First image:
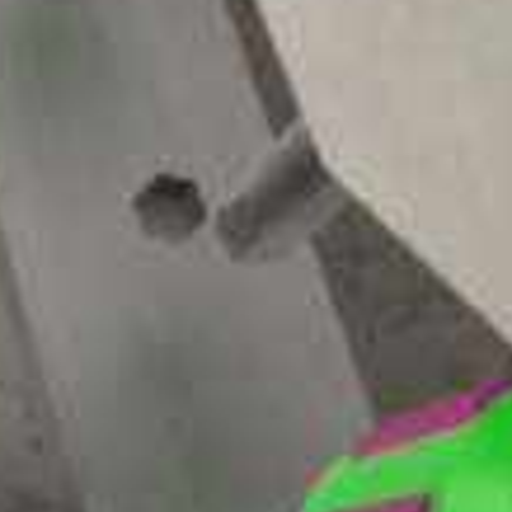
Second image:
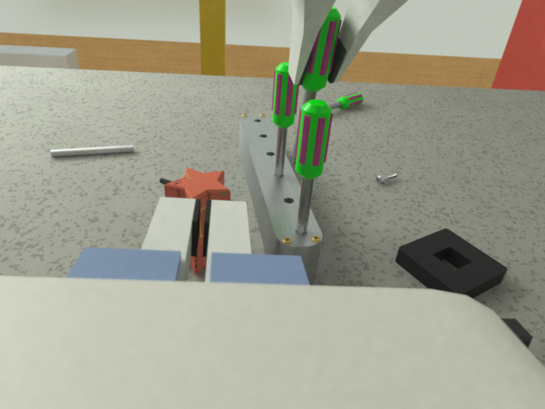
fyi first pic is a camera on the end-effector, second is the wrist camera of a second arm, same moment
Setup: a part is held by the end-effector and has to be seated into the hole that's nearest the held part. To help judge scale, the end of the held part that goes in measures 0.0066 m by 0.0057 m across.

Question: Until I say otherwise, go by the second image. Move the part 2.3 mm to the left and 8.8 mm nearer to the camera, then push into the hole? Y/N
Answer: No. That move goes the wrong way. Swing the part's back end 4.5 deg to the left, pivoting on its tip. Roll it 9.8 deg clockwise, as seen from its back end. Move the part 2.3 mm to the left and 8.8 mm further from the camera. Then slide it straight in.
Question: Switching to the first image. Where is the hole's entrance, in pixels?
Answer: [170, 208]
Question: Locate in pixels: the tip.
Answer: [253, 226]
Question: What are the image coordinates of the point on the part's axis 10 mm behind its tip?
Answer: [287, 196]
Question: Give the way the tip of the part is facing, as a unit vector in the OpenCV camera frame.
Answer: [-0.27, 0.38, 0.88]
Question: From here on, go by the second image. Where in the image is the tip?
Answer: [296, 163]
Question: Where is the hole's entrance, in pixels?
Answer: [288, 200]
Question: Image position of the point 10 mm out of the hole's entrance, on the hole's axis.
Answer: [290, 187]
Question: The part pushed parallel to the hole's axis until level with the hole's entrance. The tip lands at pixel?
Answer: [291, 208]
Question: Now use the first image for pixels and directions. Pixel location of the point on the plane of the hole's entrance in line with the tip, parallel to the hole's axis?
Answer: [198, 298]
